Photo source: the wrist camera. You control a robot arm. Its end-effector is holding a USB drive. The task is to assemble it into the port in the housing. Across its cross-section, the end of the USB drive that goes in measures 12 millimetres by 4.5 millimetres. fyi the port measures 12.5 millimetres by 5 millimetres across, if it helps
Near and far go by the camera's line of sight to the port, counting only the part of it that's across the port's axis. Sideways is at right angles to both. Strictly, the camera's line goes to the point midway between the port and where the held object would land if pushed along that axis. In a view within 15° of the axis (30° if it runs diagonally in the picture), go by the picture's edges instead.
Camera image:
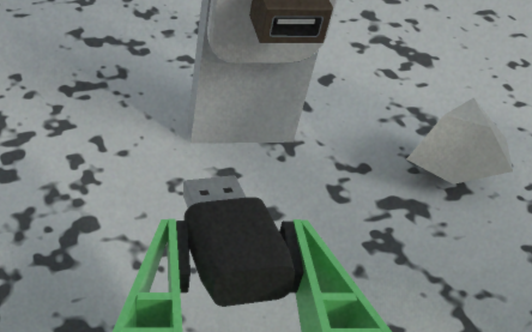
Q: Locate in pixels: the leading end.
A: (209, 185)
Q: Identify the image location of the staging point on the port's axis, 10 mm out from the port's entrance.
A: (305, 47)
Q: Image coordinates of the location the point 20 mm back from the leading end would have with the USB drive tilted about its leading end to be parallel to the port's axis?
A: (222, 251)
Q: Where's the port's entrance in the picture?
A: (296, 26)
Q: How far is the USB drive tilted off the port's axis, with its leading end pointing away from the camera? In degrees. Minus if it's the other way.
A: 5
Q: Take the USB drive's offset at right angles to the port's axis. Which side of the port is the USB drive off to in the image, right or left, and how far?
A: Left, 30.7 mm
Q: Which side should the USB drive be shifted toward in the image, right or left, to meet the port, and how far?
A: Right, 30.7 mm
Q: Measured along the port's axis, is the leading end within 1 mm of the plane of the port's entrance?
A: no
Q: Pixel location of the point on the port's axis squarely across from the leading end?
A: (342, 129)
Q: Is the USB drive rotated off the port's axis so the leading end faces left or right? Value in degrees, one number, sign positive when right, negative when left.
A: -8
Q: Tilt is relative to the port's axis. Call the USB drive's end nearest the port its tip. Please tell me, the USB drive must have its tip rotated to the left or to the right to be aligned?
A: To the right.
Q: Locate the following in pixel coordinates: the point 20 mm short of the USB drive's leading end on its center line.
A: (233, 240)
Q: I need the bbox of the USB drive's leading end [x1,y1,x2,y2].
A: [182, 174, 235, 196]
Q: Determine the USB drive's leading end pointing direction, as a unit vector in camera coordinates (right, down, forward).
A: [-0.18, -0.65, 0.74]
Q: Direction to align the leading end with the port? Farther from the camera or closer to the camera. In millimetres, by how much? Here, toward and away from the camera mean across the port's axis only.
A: 2.7 mm closer
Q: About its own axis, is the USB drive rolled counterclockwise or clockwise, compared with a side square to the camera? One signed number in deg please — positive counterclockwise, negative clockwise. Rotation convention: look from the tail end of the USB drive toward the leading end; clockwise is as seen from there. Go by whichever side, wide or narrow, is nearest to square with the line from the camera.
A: -23
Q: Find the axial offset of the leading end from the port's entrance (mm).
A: 42.6
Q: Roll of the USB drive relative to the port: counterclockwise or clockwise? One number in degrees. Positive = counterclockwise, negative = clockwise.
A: 2
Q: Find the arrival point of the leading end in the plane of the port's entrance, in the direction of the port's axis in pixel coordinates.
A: (186, 78)
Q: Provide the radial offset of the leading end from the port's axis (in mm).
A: 30.8
